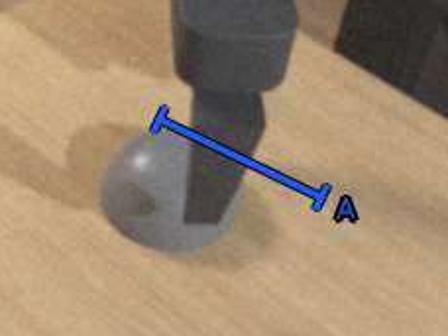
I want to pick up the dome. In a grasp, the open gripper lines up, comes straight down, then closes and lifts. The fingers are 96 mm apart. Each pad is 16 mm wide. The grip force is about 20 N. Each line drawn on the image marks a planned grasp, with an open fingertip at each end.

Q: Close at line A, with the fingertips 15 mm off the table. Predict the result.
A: A finger catches its edge, and pushes it aside.
